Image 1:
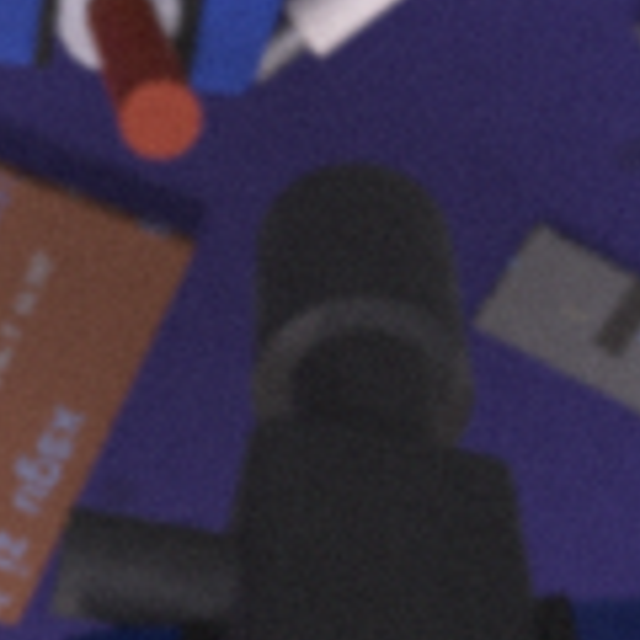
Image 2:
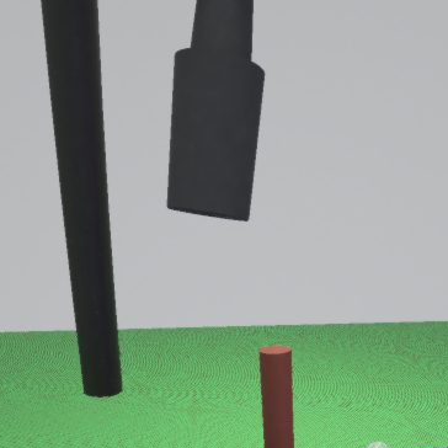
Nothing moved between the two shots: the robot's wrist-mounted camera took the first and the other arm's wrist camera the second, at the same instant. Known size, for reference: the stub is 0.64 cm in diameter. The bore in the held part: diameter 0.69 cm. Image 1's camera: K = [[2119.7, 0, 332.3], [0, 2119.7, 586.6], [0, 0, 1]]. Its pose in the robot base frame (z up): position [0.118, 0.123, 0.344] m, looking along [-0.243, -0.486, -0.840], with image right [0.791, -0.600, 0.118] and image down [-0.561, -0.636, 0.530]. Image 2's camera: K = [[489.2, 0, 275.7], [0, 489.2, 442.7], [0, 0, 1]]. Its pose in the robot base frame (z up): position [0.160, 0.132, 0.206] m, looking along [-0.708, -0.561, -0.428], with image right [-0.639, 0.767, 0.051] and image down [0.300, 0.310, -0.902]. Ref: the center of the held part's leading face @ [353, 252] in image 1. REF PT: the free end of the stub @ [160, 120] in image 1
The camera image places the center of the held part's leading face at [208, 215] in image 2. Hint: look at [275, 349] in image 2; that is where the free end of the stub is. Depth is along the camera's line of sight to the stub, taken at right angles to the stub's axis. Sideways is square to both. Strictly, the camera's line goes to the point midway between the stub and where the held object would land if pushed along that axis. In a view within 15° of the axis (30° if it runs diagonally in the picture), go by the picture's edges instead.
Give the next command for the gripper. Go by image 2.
Tilt the held part's back end 10.5 deg to the left and 2.5 deg toward the viewer, pivoting on its leading end. Shift the held part 11 mm to the right. Then push it straight on.
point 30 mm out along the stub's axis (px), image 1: [222, 279]
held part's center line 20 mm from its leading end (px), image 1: [362, 388]
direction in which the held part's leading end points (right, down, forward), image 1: [-0.02, -0.56, 0.83]
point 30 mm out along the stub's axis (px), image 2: [267, 174]
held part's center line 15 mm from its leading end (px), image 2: [216, 113]
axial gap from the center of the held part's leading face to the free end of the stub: 24 mm
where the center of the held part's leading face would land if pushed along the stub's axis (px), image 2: [220, 352]
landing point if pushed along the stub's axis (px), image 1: [290, 129]

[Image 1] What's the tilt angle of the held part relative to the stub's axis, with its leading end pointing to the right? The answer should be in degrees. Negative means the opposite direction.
10.3

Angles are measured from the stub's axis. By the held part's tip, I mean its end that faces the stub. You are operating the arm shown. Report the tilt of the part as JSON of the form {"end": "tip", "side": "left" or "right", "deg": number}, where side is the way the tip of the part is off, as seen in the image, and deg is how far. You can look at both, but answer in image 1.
{"end": "tip", "side": "right", "deg": 10.3}
